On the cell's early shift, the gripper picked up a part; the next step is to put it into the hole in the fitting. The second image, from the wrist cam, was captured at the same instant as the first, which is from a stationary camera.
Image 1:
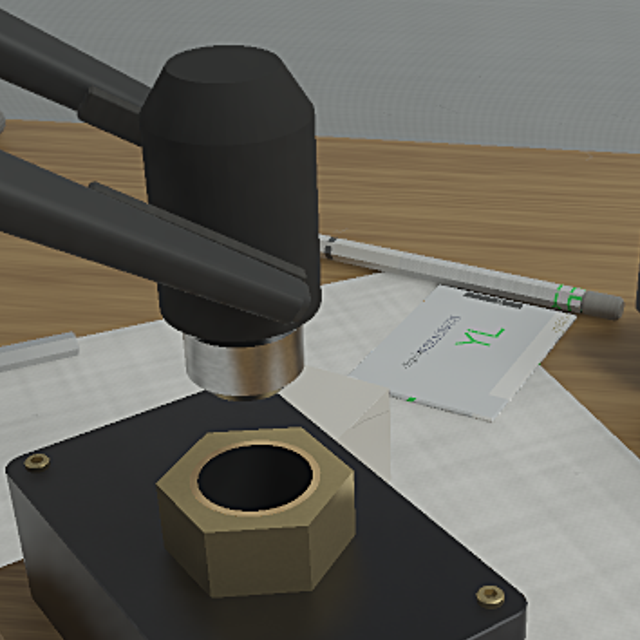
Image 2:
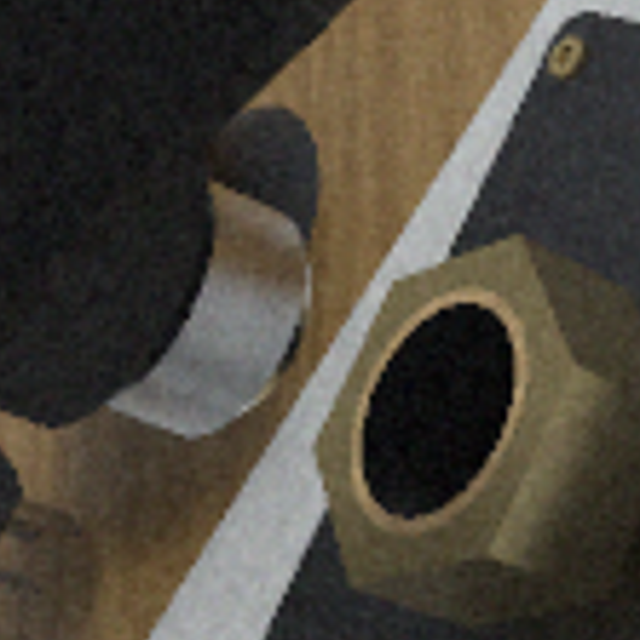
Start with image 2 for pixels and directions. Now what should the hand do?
It's lined up and straight, so push it straight in.
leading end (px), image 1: (246, 379)
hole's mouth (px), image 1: (255, 477)
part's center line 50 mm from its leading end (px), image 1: (224, 71)
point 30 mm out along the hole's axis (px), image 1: (242, 319)
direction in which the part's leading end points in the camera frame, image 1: [-0.01, 0.83, 0.56]
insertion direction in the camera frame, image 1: [0.00, 0.83, 0.56]
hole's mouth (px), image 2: (436, 408)
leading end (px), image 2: (256, 334)
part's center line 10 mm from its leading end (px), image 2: (151, 288)
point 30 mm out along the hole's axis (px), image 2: (141, 283)
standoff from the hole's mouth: 19.0 mm
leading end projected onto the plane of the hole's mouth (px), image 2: (435, 410)
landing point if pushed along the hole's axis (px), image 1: (254, 476)

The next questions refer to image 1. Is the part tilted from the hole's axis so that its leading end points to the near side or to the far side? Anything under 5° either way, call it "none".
none
